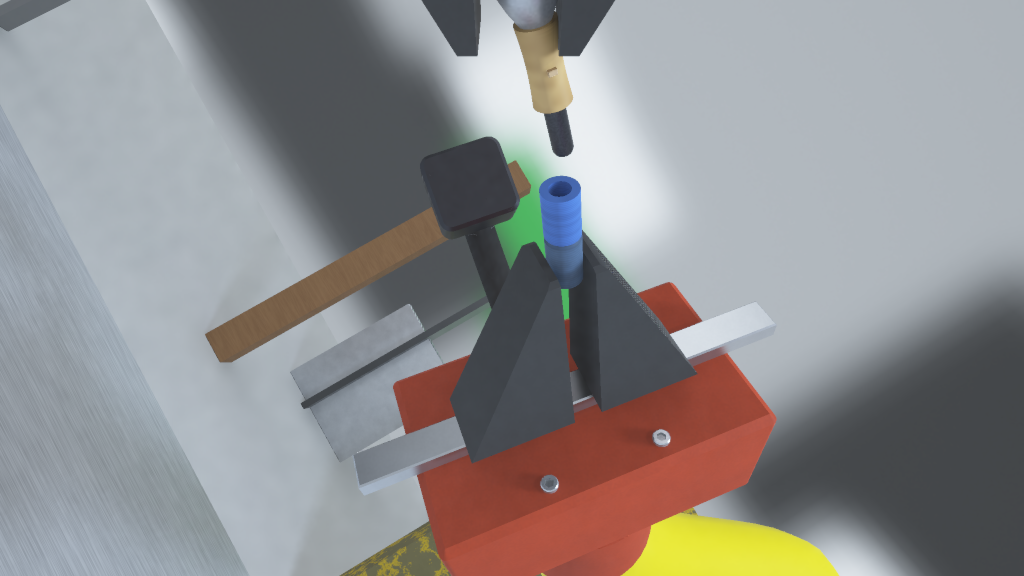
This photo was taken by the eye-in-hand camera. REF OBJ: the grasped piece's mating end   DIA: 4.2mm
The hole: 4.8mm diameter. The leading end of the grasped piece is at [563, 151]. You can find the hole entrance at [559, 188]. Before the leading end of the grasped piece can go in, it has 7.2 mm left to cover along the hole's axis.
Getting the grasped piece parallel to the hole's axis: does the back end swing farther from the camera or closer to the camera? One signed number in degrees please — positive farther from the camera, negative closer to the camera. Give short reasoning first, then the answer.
If it were straight, the grasped piece would be seen about 54° from end-on
It's seen about 55° from end-on
Its back end leans 55 - 54 = 1° farther from the camera, so its tip points closer to the camera
So: -1

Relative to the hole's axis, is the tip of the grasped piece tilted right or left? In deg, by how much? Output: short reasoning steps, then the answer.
Tip at [563, 151]
20 mm back along its center line: [542, 53]
If it were straight, that would be at [558, 51]
The difference has a component of 16.2 px left
At about 6.04 px/mm, that's 16.2 / 6.04 = 2.7 mm
Its back end leans asin(2.7 / 20) = 8° that way, so its tip points right
So: Right, 8°

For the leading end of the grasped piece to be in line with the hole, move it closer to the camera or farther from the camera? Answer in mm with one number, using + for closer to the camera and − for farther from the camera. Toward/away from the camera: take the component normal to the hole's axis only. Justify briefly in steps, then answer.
Tip at [563, 151], hole at [559, 188]
Gap along the axis ≈ 7.2 mm
Pushed straight in, it lands at [565, 181]
Its miss has a component of 6.7 px farther from the camera
Scale that way ≈ 3.21 px/mm
Offset = 6.7 / 3.21 = 2.1 mm
So: 2.1
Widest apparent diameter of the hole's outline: 24 px
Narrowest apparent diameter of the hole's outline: 15 px
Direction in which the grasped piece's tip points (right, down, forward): [0.24, 0.64, 0.73]
